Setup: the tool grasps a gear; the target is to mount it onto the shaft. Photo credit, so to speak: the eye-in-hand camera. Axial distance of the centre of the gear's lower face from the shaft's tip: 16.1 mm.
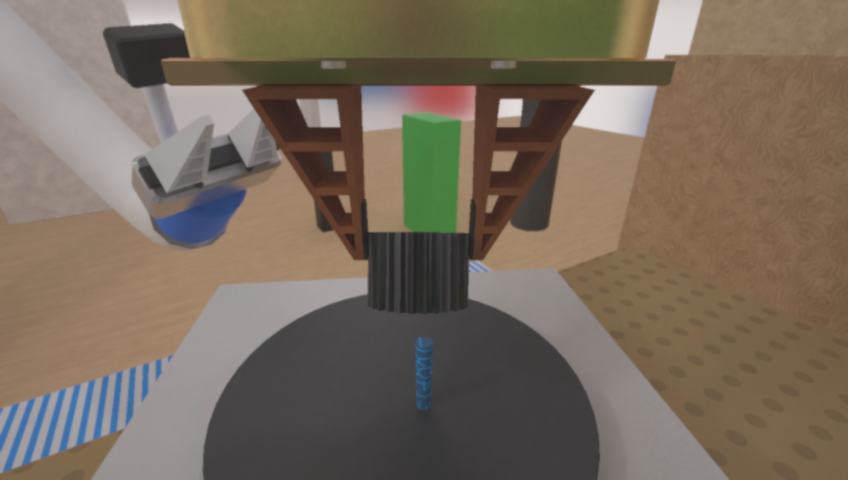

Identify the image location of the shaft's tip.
(424, 342)
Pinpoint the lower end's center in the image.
(418, 304)
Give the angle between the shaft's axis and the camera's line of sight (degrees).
50
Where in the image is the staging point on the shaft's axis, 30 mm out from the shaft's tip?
(424, 261)
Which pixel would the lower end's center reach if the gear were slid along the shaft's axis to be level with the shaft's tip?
(418, 345)
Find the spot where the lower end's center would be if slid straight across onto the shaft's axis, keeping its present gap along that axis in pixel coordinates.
(424, 301)
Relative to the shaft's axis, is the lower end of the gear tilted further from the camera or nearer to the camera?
nearer
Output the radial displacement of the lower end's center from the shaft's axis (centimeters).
0.27
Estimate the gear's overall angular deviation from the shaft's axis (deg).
25
